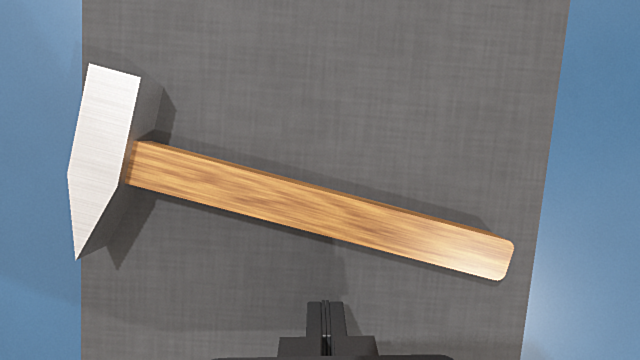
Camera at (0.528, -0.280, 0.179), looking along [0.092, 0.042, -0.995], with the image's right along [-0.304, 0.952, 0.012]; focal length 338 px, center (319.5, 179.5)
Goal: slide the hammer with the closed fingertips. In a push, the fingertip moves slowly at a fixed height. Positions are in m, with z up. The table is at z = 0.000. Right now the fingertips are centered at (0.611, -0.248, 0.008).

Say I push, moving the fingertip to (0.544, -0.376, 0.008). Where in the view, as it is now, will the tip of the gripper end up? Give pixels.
(122, 118)

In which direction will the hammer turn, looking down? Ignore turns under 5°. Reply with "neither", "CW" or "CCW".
CCW

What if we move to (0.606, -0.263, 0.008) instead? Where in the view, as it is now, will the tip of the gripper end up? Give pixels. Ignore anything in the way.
(302, 296)
